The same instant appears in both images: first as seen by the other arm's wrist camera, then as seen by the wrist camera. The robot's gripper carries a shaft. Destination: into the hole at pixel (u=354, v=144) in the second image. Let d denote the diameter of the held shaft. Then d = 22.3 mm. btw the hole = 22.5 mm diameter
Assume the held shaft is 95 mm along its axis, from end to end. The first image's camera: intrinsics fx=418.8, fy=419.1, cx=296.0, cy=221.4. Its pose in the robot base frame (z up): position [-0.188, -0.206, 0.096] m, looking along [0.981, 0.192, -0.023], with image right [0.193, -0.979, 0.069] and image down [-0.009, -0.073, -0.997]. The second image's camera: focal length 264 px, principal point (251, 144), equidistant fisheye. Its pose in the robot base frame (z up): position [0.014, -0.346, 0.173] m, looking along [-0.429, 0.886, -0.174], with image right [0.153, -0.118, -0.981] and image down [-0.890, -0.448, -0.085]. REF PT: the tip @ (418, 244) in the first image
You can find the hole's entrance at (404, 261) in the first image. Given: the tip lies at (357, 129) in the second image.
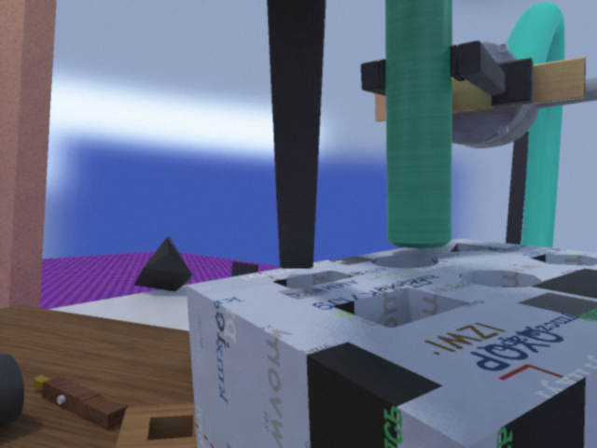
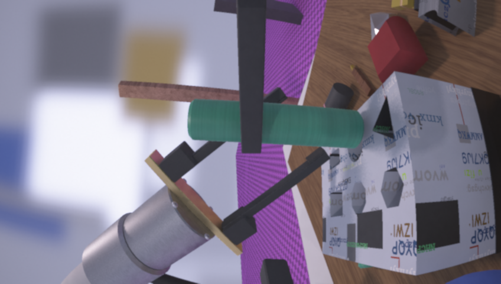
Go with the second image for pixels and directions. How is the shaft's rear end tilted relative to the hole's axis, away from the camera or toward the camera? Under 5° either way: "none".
none
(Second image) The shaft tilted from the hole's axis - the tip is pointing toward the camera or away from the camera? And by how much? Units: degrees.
Away, 1°
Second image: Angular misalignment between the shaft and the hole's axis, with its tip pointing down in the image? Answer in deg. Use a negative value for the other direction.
0
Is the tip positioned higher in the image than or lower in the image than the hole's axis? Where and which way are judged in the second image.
Higher
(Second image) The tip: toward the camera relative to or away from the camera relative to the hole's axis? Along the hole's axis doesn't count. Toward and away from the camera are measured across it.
Toward
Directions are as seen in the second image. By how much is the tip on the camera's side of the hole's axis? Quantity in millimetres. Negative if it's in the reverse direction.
+10
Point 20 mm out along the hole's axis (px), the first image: (403, 201)
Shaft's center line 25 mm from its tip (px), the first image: (418, 175)
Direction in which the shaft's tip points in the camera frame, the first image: [0.03, 1.00, 0.08]
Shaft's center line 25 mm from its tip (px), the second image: (317, 126)
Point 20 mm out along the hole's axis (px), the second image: (325, 142)
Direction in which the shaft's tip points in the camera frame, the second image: [1.00, 0.05, 0.07]
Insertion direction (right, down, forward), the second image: [1.00, 0.05, 0.05]
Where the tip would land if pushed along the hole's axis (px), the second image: (362, 130)
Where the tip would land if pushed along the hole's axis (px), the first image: (418, 254)
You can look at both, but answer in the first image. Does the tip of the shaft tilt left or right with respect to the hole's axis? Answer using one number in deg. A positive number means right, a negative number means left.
-1
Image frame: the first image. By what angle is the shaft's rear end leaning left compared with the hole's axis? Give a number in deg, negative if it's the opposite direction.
-1
